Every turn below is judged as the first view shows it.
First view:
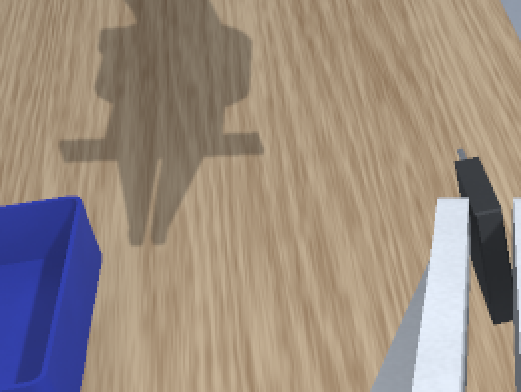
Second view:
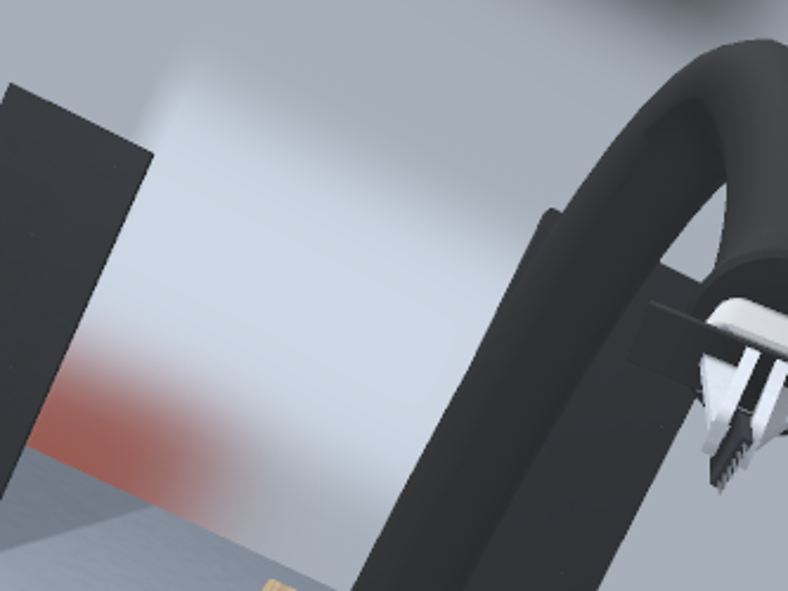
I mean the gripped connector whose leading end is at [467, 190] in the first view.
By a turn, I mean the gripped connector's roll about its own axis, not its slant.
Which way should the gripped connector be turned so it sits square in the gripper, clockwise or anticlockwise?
clockwise

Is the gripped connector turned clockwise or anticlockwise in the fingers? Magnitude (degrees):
9° anticlockwise
